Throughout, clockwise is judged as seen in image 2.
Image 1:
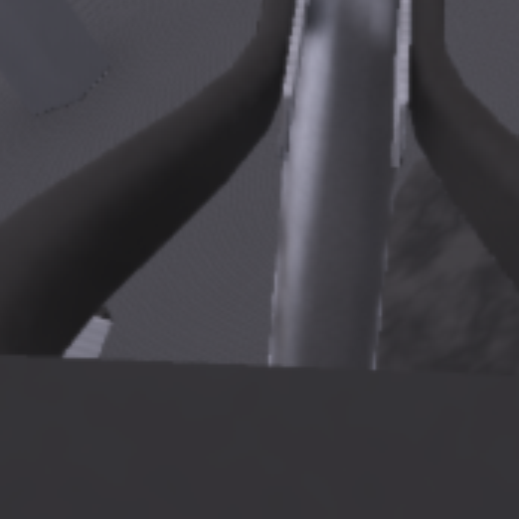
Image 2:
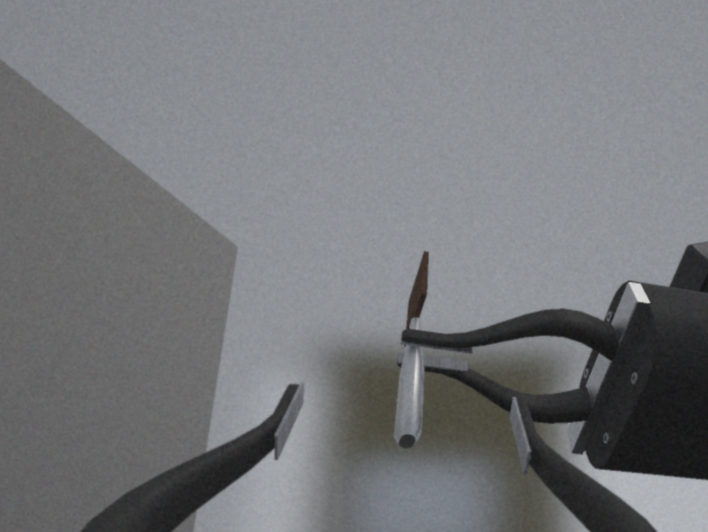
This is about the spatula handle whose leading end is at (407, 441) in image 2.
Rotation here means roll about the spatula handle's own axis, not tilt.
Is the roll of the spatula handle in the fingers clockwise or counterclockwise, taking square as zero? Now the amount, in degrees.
7 degrees clockwise
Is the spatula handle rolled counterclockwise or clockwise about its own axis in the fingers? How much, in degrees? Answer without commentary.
7 degrees clockwise
